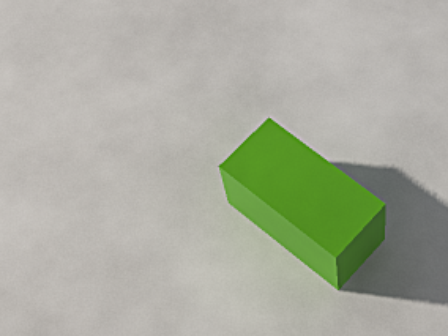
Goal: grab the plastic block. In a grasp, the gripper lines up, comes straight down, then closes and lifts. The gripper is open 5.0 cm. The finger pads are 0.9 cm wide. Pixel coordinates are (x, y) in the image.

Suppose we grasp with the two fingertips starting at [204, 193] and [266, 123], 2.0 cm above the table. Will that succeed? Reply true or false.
false
